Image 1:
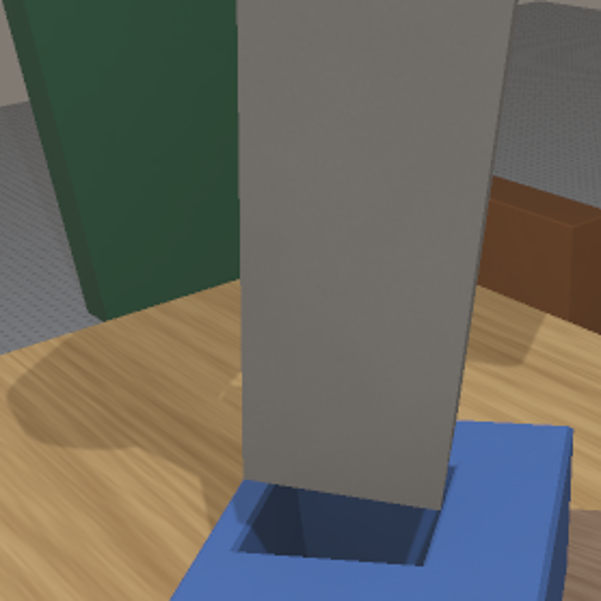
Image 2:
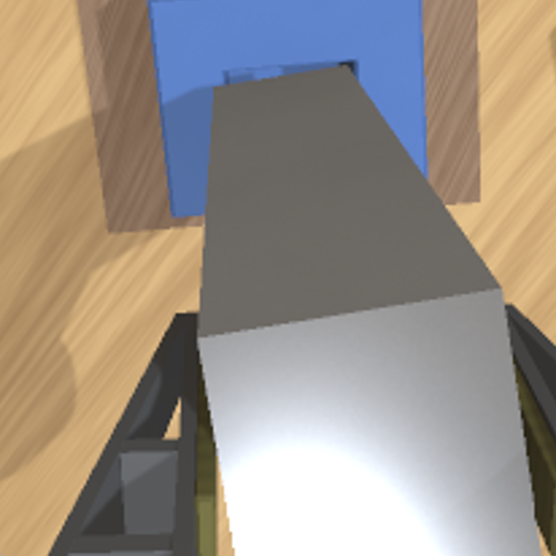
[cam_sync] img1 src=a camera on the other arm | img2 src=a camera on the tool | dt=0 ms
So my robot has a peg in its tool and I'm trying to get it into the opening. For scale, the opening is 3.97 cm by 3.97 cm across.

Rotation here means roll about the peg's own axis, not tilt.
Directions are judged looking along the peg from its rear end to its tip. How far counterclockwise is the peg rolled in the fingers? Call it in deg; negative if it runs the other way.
8

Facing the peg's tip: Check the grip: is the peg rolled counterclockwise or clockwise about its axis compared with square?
clockwise

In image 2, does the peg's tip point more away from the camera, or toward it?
away
